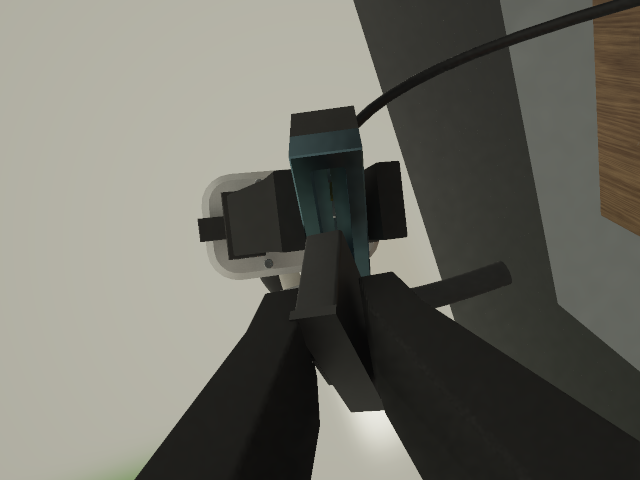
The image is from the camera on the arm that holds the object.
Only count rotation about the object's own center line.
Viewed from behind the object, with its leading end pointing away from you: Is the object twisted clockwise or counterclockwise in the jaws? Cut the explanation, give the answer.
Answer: Counterclockwise
